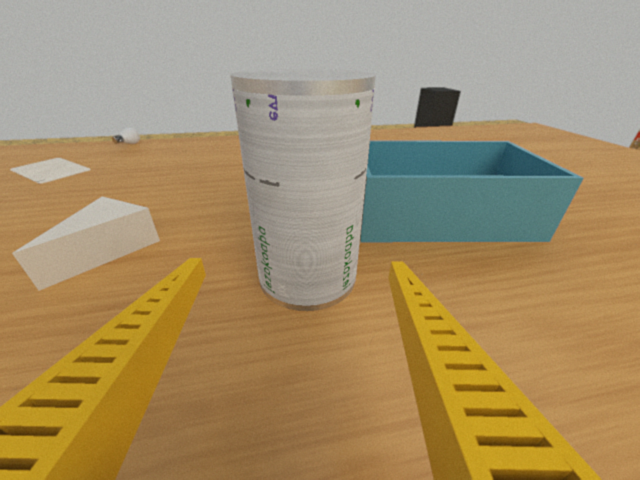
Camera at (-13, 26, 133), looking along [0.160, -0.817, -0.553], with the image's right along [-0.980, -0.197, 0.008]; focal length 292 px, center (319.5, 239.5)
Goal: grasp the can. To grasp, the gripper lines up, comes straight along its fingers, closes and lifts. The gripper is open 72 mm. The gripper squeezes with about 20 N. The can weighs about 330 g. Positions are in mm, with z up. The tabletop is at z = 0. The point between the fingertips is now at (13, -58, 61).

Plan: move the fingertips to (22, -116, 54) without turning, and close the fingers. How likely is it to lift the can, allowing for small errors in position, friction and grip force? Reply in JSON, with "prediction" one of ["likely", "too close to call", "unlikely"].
{"prediction": "likely"}

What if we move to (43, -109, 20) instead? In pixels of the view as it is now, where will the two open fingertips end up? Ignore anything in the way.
(215, 262) and (330, 263)

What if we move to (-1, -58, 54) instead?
(238, 285) and (421, 288)

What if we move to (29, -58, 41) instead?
(180, 298) and (345, 301)

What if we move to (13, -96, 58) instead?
(244, 225) and (388, 227)

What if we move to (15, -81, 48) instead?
(229, 257) and (381, 259)

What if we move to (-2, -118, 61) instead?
(285, 203) and (417, 204)

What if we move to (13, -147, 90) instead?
(272, 132) and (397, 134)

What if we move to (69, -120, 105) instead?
(146, 109) and (288, 110)
